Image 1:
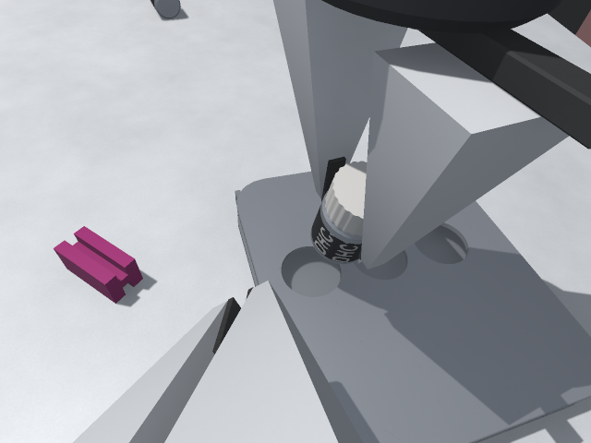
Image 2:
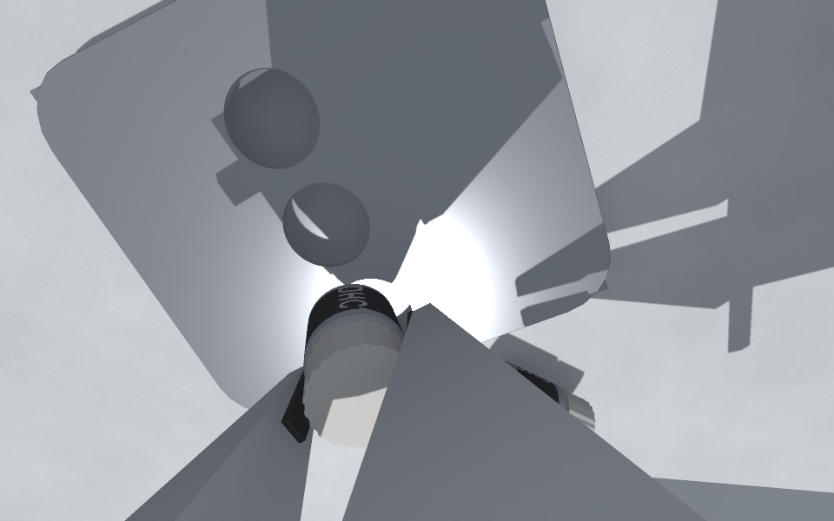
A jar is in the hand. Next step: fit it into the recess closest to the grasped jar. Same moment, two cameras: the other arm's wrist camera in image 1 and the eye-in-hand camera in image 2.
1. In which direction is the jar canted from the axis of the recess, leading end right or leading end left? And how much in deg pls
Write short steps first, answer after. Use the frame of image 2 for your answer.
Leading end at (352, 322)
30 mm back along its center line: (360, 374)
If it were straight, that would be at (332, 387)
The difference has a component of 23.7 px right
At about 4.47 px/mm, that's 23.7 / 4.47 = 5.3 mm
Its tail end leans asin(5.3 / 30) = 10° that way, so its leading end points left
=> Left, 10 degrees
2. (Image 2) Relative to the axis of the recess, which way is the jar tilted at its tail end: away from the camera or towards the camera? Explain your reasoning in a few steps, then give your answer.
Leading end at (352, 322)
30 mm back along its center line: (360, 374)
If it were straight, that would be at (332, 387)
The difference has a component of 16.6 px towards the camera
At about 3.69 px/mm, that's 16.6 / 3.69 = 4.5 mm
Its tail end leans asin(4.5 / 30) = 9° that way, so its leading end points away from the camera
=> Towards
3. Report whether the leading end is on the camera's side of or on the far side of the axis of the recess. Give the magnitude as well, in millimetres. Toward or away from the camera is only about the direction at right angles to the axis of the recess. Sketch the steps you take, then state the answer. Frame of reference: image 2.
Image 2: leading end at (352, 322), recess at (372, 315)
Image 1: leading end at (338, 238), recess at (311, 270)
Let g be the gap along the axis, d the offset away from image 2's camera, and s the offset to the right in image 2
s ≈ -5.7 mm
In image 2 it looks 3.0 mm out along the axis: 0.48 g + 0.87 d + 0.04 s = 3.0
In image 1 it looks 9.0 mm across the axis (right is positive): -0.98 d - 0.18 s = 9.0
Solving: g = 21.5 mm, d = -8.1 mm
=> Camera's side, 8.1 mm
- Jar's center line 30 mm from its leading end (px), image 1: (359, 202)
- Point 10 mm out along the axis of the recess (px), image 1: (313, 257)
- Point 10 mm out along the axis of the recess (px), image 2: (369, 330)
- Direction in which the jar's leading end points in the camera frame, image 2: [-0.21, -0.25, 0.95]
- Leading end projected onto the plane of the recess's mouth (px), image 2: (361, 291)
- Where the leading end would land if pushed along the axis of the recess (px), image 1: (331, 266)
